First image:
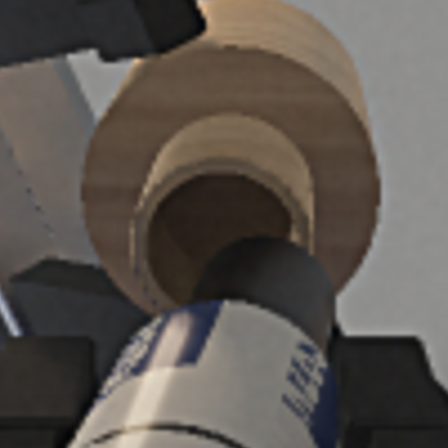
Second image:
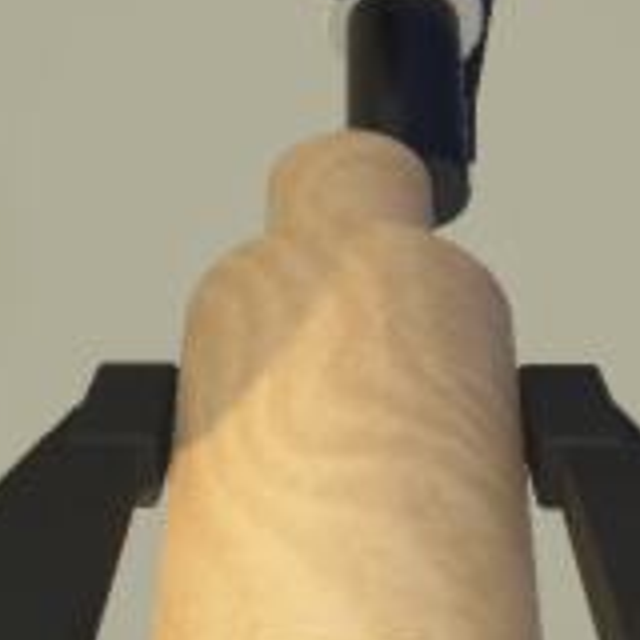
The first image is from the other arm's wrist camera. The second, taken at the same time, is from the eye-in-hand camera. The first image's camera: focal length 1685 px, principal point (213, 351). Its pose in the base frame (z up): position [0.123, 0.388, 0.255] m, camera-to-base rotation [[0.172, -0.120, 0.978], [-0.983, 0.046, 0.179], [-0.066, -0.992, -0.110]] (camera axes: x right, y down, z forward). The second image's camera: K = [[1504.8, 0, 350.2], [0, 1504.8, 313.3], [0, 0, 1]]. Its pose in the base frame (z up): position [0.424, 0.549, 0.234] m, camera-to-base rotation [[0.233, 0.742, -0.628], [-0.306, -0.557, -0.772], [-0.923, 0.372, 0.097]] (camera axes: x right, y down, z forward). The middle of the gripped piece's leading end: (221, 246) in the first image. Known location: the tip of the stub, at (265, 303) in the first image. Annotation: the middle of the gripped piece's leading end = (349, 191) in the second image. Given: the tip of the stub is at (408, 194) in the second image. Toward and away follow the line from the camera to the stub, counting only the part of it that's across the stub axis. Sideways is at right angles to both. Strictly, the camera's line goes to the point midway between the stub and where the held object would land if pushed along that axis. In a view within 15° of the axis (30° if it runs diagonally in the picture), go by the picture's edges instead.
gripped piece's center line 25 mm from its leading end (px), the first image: (230, 192)
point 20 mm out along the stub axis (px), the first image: (286, 247)
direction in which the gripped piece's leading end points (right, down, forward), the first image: [-0.05, 0.32, -0.95]
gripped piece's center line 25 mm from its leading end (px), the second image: (348, 349)
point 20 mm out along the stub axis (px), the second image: (413, 330)
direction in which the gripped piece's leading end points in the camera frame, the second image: [0.00, -0.74, 0.67]
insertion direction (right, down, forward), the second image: [0.00, -0.81, 0.59]
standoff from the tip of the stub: 1.2 mm
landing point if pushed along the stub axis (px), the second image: (349, 183)
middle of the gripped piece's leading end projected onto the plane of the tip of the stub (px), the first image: (219, 250)
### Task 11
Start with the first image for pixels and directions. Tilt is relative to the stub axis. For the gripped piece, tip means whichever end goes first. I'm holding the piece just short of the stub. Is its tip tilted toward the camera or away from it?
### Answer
Toward the camera.
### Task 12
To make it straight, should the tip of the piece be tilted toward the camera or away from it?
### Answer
The tip should be tilted 4° away from the camera.
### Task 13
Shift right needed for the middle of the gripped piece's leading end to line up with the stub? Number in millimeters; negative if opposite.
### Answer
6.6
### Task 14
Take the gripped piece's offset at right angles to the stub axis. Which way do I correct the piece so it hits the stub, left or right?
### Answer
right
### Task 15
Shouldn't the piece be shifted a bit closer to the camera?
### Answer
No
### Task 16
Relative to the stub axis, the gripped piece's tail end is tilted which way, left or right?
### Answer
left
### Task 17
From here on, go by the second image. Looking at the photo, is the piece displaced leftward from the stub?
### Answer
Yes
